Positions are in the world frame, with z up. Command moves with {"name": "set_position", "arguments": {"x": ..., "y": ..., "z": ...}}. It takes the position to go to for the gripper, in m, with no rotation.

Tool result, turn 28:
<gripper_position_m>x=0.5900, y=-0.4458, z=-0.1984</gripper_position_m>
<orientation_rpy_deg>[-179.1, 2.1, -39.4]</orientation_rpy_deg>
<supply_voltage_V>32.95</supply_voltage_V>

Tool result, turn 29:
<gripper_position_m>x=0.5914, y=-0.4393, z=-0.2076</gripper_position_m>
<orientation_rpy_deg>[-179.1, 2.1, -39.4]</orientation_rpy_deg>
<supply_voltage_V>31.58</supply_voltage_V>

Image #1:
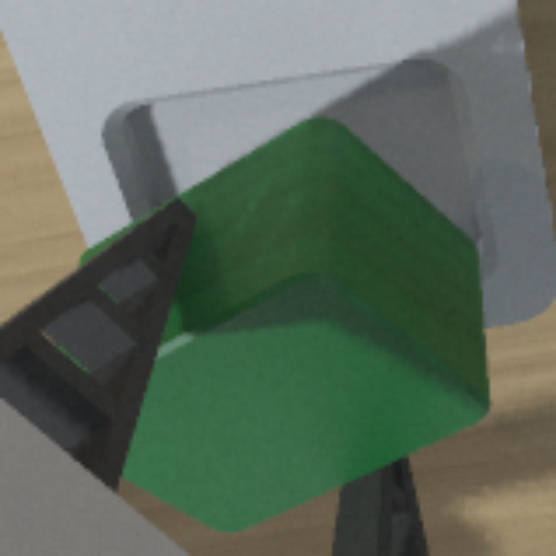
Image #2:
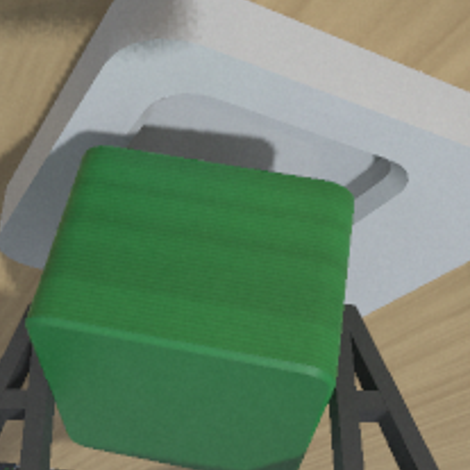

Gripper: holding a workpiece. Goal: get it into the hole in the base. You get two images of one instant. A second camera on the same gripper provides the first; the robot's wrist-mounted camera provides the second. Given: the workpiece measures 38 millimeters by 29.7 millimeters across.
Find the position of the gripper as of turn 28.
x=0.5900, y=-0.4458, z=-0.1984

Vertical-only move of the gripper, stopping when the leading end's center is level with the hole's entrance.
{"name": "set_position", "arguments": {"x": 0.5914, "y": -0.4393, "z": -0.2150}}

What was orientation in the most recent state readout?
[-179.1, 2.1, -39.4]
